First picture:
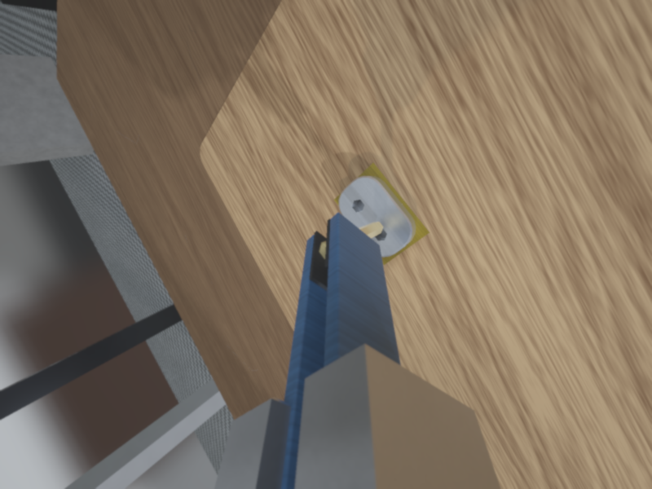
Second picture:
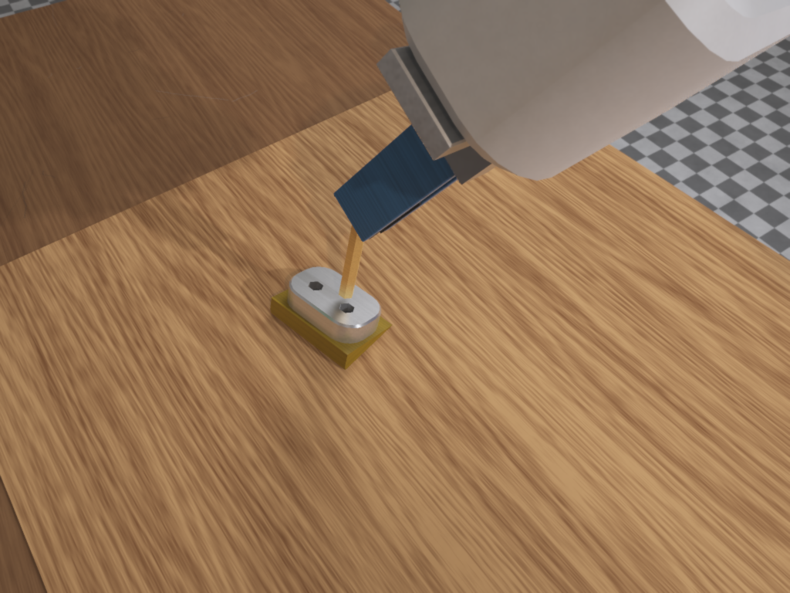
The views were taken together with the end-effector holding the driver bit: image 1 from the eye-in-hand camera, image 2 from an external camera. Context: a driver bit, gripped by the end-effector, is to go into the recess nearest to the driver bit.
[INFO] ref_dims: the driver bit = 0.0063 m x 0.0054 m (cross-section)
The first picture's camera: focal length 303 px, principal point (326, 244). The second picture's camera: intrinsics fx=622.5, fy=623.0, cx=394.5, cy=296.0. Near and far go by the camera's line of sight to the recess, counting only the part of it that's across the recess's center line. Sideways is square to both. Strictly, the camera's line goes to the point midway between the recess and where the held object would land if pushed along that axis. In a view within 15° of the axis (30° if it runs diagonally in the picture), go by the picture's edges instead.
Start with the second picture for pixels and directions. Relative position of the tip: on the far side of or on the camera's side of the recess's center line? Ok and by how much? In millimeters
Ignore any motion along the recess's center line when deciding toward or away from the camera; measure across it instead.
3.7 mm to the far side
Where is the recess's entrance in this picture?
(346, 308)
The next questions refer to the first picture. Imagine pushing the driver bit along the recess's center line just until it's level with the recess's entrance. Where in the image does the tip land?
(379, 226)
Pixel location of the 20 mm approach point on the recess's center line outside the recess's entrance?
(366, 242)
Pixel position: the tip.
(377, 227)
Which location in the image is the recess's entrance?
(380, 234)
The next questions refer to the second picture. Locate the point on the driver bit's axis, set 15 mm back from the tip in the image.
(351, 265)
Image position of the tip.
(345, 294)
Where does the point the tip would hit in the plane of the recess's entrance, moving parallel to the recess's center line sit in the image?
(344, 301)
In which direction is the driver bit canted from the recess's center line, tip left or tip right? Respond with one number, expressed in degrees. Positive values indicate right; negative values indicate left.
0
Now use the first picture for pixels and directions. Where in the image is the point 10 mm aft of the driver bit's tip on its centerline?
(370, 230)
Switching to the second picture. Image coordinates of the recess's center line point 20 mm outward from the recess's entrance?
(354, 268)
